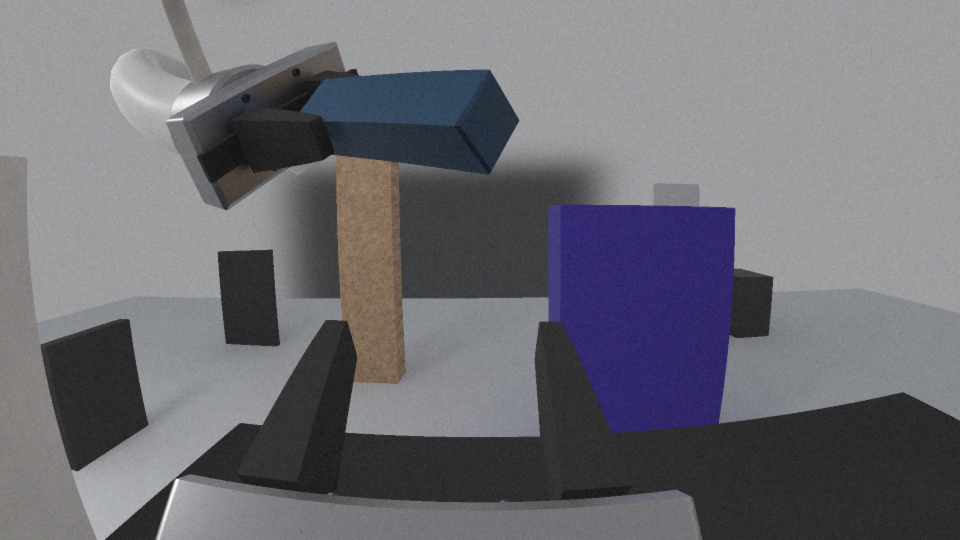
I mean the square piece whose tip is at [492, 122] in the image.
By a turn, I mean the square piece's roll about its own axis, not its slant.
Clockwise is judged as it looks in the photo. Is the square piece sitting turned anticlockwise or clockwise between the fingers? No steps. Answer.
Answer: Anticlockwise
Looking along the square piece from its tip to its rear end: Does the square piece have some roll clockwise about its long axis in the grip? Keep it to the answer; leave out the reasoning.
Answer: No
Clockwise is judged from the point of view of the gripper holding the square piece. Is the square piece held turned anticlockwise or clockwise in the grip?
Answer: Clockwise
